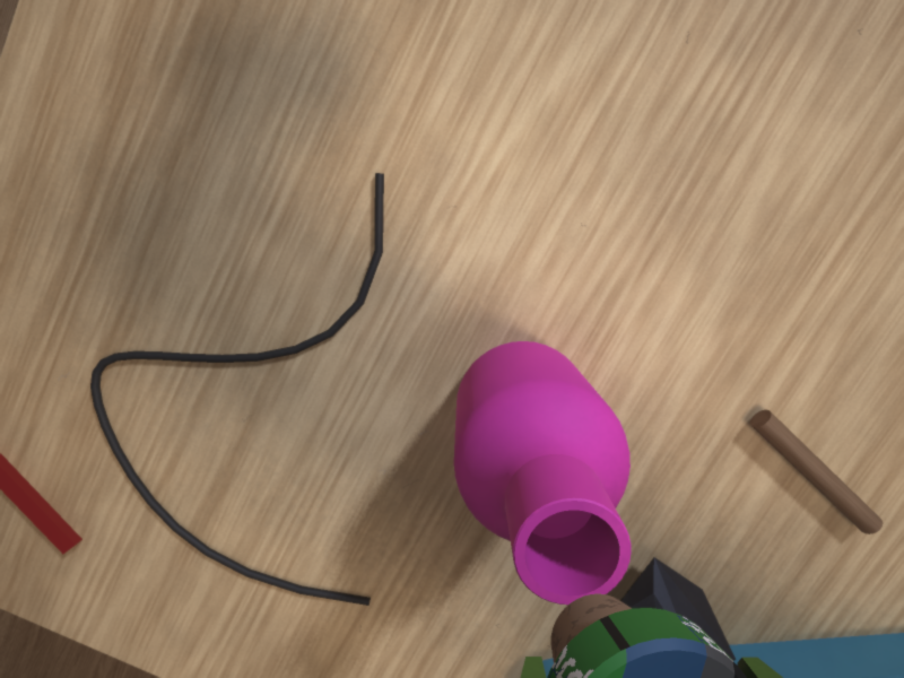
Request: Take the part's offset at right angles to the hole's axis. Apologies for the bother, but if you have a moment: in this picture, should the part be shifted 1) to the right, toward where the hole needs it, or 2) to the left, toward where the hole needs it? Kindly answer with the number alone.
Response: 1
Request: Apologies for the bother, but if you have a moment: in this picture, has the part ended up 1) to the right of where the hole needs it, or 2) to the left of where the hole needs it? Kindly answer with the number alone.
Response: 2
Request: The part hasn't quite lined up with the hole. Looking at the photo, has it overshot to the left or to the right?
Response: It has overshot to the left.
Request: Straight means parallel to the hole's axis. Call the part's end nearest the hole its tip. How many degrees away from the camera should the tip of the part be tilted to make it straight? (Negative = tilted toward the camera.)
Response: -5°
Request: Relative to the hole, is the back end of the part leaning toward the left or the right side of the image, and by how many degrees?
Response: Toward the right side, 10 degrees
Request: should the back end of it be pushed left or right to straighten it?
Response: left
